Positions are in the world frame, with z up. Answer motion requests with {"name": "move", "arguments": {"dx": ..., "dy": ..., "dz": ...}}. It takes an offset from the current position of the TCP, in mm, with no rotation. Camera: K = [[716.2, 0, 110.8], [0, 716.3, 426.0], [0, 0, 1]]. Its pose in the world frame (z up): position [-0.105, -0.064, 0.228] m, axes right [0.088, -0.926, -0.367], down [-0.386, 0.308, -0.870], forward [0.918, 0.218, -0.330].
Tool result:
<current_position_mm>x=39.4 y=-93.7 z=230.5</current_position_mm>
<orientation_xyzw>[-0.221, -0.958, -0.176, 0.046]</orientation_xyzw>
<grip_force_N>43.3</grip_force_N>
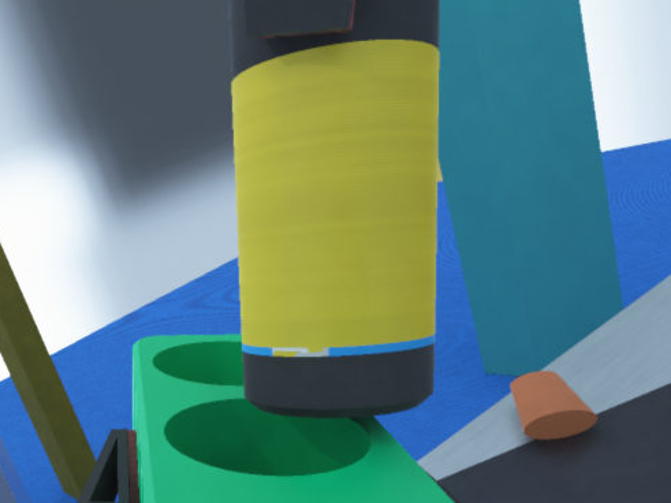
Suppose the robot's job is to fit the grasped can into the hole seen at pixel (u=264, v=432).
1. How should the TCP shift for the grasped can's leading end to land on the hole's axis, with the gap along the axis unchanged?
{"name": "move", "arguments": {"dx": -8.8, "dy": 13.3, "dz": 5.1}}
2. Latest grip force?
43.3 N
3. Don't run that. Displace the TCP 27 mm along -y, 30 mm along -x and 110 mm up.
{"name": "move", "arguments": {"dx": -30.0, "dy": -27.0, "dz": 110.0}}
